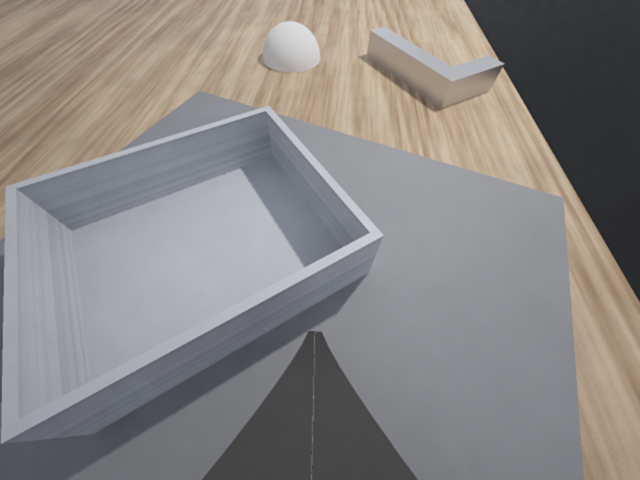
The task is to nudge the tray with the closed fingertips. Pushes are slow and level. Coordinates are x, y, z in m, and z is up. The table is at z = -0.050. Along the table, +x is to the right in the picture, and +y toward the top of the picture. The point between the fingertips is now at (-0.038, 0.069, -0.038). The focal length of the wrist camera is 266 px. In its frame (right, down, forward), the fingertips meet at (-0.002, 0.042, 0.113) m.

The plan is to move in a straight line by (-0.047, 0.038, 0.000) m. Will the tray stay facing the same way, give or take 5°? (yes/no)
yes
